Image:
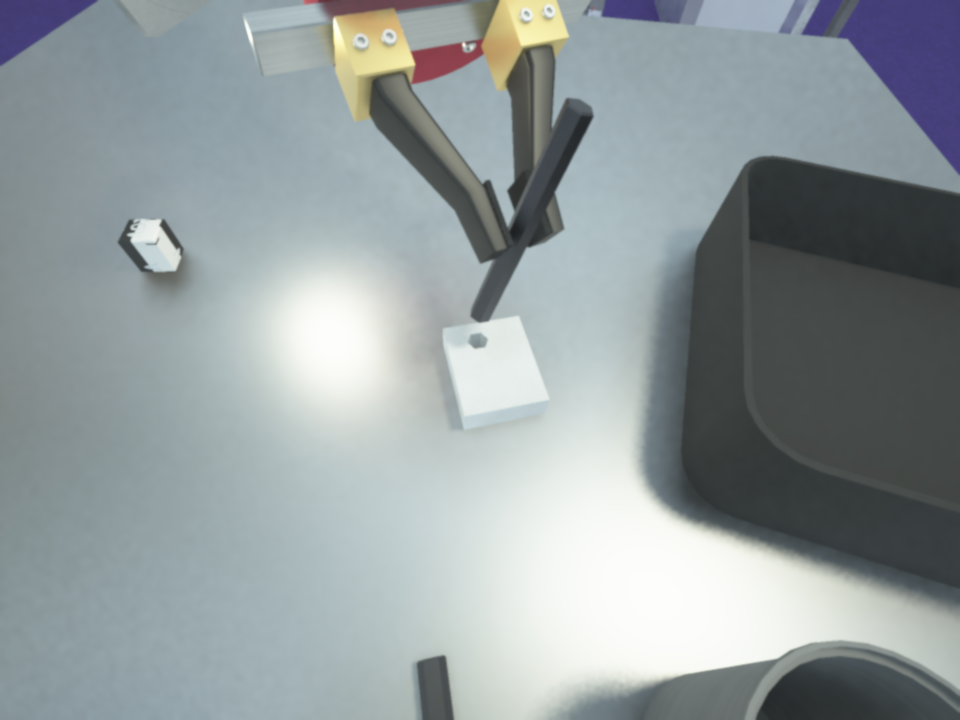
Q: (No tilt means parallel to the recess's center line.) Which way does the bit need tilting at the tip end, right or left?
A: Right
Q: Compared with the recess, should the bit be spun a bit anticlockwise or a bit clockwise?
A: clockwise
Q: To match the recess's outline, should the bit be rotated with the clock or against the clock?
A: with
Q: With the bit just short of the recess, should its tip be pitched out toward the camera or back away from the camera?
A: Back away from the camera
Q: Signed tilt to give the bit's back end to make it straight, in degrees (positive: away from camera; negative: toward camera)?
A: -4°
